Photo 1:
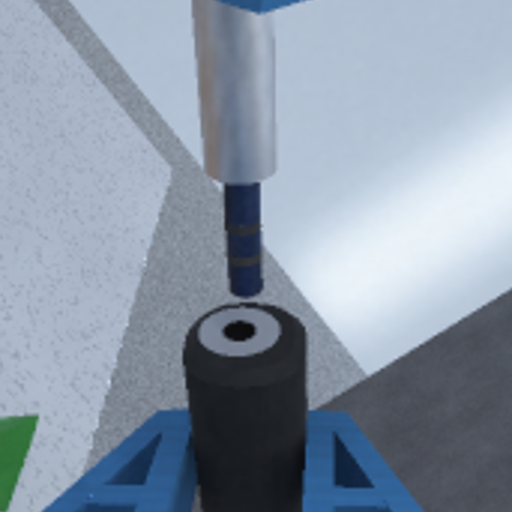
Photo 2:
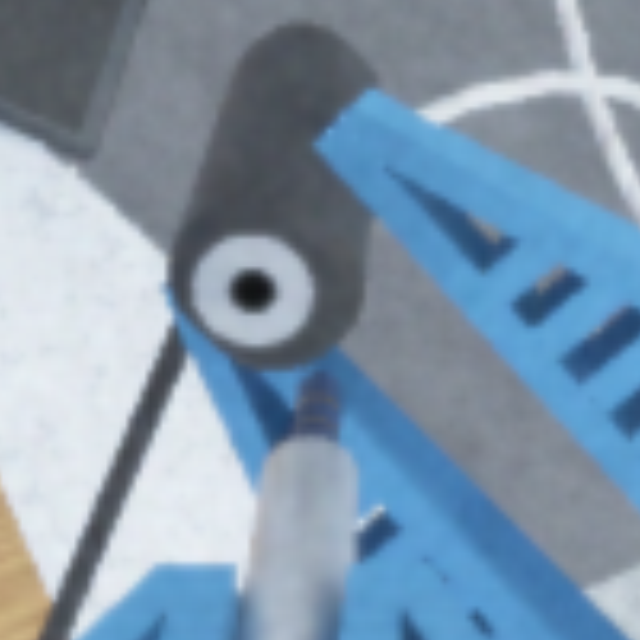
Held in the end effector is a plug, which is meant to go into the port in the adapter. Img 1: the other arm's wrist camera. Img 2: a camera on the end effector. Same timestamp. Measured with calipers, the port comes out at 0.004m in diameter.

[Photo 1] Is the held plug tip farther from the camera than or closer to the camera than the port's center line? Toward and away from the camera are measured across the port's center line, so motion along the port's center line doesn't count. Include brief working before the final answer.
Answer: Photo 1: tip at [246, 291], port at [239, 331]
Photo 2: tip at [321, 389], port at [253, 291]
Let g be the gap along the axis, d the offset away from photo 1's camera, and s the offset to the right in photo 1
s ≈ 1.0 mm
In photo 1 it looks 4.0 mm out along the axis: 0.8 g + 0.6 d = 4.0
In photo 2 it looks 6.7 mm across the axis (right is positive): -0.91 d + 0.42 s = 6.7
Solving: g = 10.2 mm, d = -6.9 mm
Answer: Closer
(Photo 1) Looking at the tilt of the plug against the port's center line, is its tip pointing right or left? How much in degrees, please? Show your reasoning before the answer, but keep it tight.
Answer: Tip at [246, 291]
20 mm back along its center line: [237, 105]
If it were straight, that would be at [234, 105]
The difference has a component of 3.0 px right
At about 11.3 px/mm, that's 3.0 / 11.3 = 0.3 mm
Its tail end leans asin(0.3 / 20) = 1° that way, so its tip points left
Answer: Left, 1 degree
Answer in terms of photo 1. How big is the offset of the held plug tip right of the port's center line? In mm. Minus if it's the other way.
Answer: 1.0
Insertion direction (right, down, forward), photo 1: [-0.01, 0.78, 0.63]
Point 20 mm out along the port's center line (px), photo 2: [225, 407]
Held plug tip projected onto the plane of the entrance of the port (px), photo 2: [329, 332]
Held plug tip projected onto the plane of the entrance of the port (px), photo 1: [250, 367]
